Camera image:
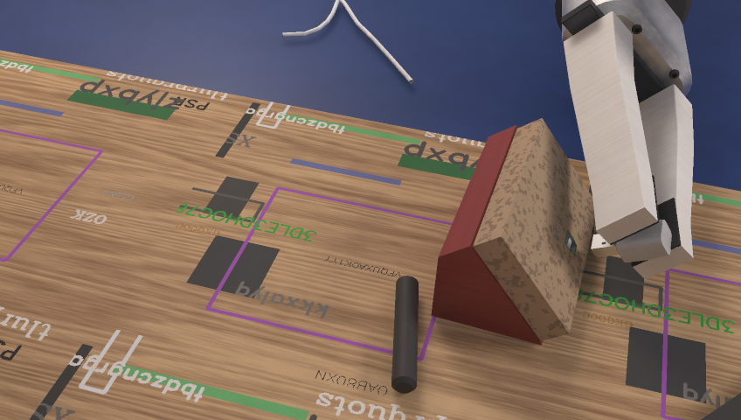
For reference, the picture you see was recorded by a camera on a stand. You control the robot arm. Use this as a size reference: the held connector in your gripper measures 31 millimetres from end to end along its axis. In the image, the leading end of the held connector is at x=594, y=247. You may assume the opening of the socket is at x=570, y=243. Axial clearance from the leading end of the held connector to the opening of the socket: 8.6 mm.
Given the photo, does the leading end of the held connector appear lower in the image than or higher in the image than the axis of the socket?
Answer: Lower
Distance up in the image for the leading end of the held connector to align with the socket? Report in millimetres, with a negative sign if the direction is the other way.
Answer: 5
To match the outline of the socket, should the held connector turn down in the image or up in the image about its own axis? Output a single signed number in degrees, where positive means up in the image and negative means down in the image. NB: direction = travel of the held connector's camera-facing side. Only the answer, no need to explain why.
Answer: 11
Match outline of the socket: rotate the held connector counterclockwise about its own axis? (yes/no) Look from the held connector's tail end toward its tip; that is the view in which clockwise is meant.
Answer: No
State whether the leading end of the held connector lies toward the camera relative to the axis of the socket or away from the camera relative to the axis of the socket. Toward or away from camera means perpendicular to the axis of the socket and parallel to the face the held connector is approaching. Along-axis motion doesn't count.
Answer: Away
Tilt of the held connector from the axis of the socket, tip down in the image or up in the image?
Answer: Up
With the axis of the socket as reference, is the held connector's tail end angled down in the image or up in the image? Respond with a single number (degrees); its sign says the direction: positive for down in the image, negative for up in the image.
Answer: 9
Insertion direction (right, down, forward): [-0.76, 0.31, 0.57]
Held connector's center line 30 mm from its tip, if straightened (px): x=660, y=226
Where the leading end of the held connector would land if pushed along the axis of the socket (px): x=577, y=252
